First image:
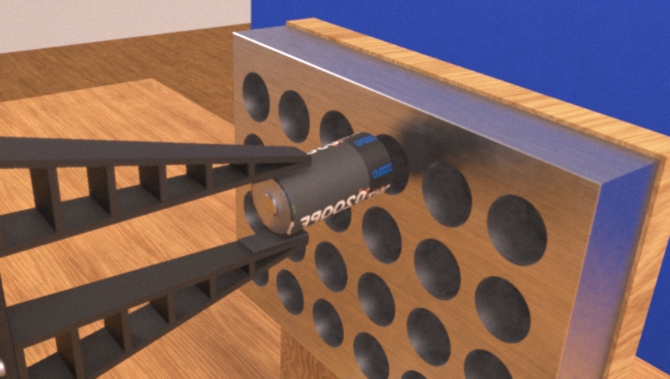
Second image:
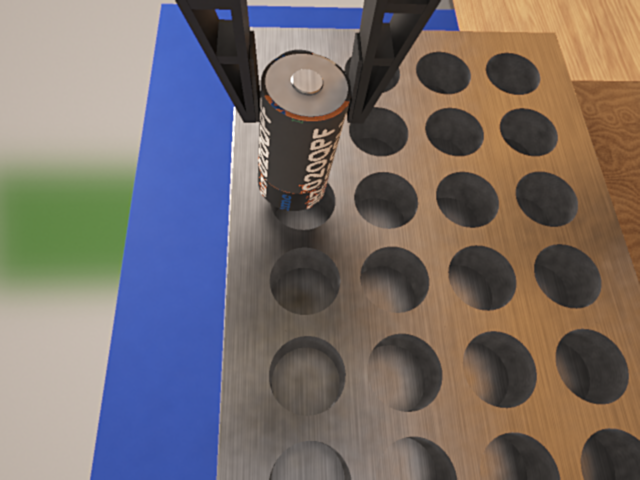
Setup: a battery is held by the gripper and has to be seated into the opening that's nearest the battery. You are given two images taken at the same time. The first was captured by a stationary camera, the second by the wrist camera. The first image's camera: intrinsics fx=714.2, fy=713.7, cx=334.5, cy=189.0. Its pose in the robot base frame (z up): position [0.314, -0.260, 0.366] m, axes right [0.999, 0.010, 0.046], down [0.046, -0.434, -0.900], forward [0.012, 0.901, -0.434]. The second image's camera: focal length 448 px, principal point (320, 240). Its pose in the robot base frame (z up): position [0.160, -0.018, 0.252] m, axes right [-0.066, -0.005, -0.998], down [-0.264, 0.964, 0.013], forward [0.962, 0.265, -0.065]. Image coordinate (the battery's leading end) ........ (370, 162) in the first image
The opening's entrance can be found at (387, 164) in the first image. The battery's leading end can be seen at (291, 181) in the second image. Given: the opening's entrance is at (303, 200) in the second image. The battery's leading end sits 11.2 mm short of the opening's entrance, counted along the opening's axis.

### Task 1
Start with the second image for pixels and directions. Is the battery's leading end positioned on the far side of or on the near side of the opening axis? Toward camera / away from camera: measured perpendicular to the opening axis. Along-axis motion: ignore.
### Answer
far side
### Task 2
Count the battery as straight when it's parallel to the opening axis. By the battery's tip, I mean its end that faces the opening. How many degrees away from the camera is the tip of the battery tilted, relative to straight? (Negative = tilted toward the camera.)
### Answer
-3°
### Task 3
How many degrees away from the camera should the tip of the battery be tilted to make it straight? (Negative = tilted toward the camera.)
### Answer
3°
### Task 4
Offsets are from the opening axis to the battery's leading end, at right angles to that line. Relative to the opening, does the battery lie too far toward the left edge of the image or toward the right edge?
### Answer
It lies too far toward the left edge.
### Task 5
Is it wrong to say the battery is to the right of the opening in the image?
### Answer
Yes
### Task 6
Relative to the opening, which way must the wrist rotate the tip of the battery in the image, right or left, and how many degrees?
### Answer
Right, 5 degrees
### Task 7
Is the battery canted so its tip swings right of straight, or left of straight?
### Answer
Left
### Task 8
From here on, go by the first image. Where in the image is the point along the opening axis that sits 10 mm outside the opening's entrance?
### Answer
(369, 170)
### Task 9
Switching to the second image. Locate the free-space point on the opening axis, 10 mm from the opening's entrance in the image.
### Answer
(303, 187)
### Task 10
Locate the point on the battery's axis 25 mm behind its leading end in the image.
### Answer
(298, 140)
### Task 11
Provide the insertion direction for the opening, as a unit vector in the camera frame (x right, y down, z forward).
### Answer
[-0.05, 0.40, 0.92]
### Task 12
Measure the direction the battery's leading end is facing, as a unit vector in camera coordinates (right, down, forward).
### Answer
[-0.14, 0.44, 0.89]
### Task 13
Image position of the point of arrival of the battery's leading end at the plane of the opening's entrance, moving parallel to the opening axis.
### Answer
(292, 196)
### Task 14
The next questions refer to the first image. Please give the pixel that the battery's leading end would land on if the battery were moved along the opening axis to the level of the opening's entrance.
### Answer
(391, 156)
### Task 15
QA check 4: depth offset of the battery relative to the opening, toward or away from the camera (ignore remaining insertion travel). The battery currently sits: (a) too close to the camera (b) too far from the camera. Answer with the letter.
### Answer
a
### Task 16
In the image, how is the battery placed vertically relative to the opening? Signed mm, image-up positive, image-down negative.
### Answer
+3 mm
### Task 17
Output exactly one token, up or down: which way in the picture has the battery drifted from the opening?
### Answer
up
